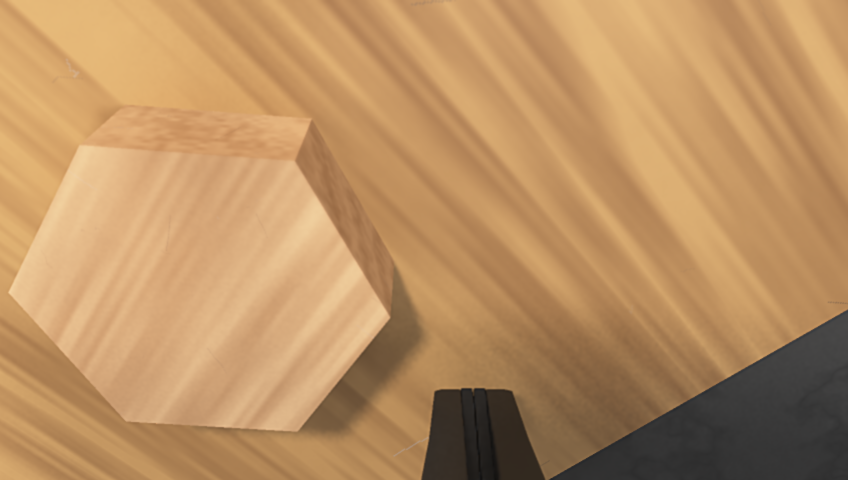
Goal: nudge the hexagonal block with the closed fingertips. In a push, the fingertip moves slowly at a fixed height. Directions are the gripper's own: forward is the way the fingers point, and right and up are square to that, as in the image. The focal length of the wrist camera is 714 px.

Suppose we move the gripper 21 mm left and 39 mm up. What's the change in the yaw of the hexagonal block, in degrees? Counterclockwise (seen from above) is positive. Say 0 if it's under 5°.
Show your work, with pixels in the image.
The push goes from (472, 399) to (362, 233).
In the image, it goes mostly up.
The center of mass is at (215, 275). Projected to the push's height, it's at (219, 266).
The push's line passes right of the center of mass.
Pushing up, right of the center of mass, turns it counterclockwise.
Answer: 27
